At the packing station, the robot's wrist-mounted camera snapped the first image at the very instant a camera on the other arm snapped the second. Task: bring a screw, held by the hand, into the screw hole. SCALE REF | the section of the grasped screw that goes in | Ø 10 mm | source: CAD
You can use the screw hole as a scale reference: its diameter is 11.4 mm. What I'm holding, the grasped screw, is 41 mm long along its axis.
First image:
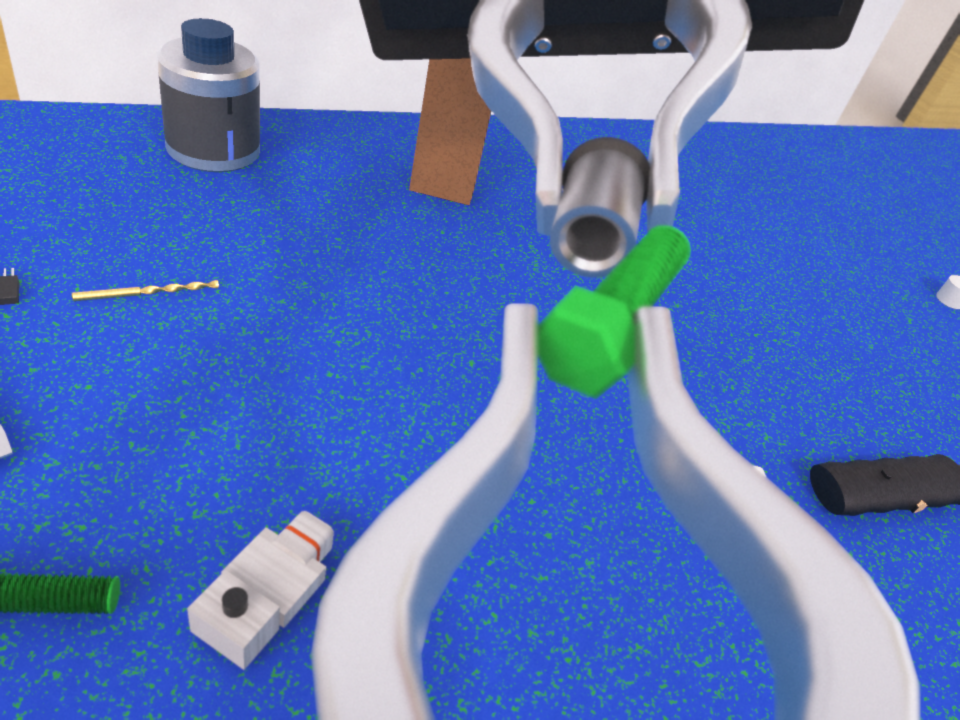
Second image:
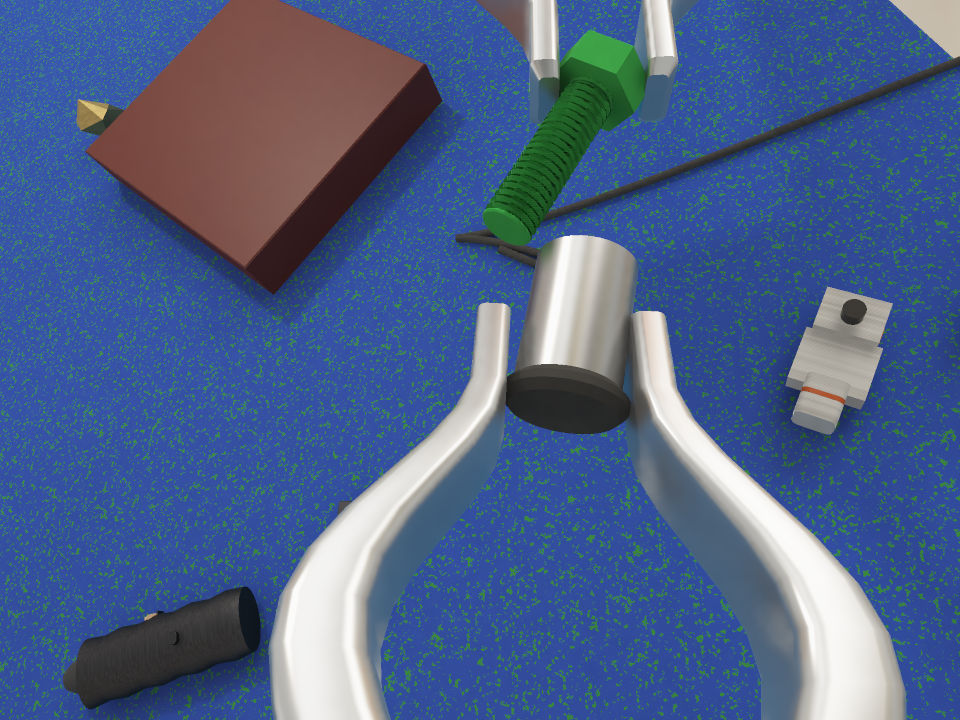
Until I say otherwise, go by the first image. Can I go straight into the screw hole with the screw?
Not yet. Swing the screw's rear end 19° right and 4° away from the camera, pivoting on its tip. Move the screw 0.0151 m left and 0.0035 m away from the camera. Then push it straight in.
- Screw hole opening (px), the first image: (592, 243)
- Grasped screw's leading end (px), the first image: (667, 247)
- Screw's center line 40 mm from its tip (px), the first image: (575, 354)
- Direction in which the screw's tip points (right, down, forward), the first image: [0.54, -0.54, 0.64]
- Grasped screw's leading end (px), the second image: (505, 228)
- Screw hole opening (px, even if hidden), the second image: (586, 265)
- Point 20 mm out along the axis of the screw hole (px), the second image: (601, 175)
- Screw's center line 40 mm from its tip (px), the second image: (608, 68)
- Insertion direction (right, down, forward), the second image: [-0.20, 0.89, -0.41]
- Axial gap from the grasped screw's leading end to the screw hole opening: 0.0031 m
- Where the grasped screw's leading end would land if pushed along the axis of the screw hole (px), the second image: (501, 243)
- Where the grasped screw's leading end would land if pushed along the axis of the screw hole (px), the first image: (668, 238)
